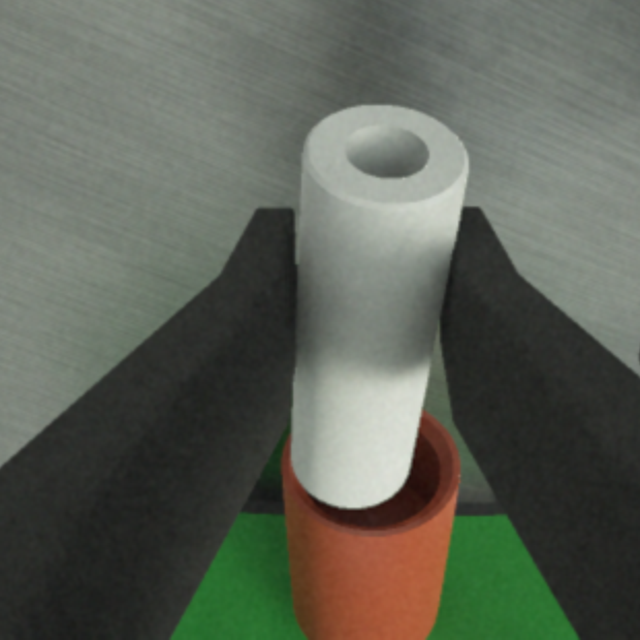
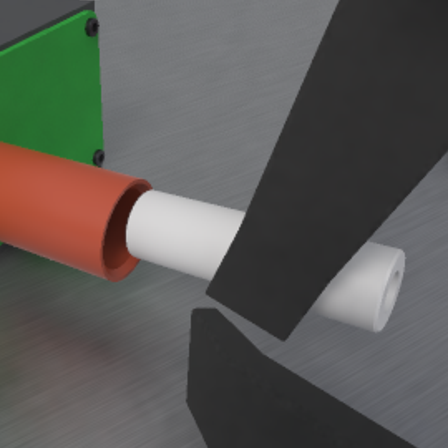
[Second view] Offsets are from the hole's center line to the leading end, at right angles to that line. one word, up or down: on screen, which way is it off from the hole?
up
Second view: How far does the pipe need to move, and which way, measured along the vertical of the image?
3.3 mm toward the bottom
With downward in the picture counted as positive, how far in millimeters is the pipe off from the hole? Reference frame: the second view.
-3.3 mm
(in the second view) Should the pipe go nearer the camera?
Yes
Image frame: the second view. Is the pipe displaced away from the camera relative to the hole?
Yes
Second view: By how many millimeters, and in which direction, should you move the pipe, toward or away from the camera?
2.0 mm toward the camera
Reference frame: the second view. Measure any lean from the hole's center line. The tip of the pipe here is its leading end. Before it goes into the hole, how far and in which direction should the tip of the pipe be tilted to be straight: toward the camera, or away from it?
5° toward the camera
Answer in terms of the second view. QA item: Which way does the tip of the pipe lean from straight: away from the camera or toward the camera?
The tip leans 5° away from the camera.
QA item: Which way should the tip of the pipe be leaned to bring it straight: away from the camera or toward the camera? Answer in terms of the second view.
The tip should be leaned 5° toward the camera.
